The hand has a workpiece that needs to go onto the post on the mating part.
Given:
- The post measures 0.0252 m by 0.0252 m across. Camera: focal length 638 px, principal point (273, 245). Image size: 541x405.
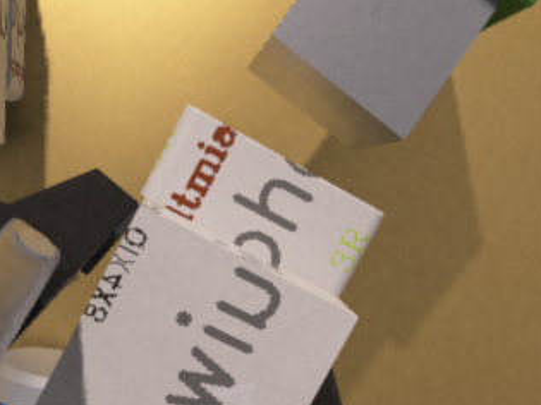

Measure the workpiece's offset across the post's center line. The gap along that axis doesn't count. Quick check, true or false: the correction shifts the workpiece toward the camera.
True
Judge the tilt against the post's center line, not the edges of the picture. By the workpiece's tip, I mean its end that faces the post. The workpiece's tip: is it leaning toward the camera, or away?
toward
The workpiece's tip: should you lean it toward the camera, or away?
away
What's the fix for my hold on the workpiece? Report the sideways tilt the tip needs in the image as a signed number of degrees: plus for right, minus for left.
7.2°
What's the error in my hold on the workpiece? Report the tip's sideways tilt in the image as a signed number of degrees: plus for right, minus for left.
-7.2°
